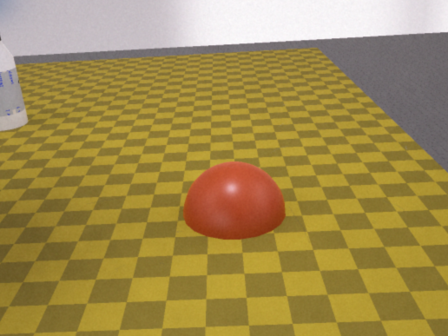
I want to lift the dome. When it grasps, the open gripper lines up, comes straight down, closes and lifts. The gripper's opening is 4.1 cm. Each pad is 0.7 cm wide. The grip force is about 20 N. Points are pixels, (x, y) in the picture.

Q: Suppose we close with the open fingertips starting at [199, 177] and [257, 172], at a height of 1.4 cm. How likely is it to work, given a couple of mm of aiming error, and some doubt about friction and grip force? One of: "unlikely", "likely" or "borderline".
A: unlikely
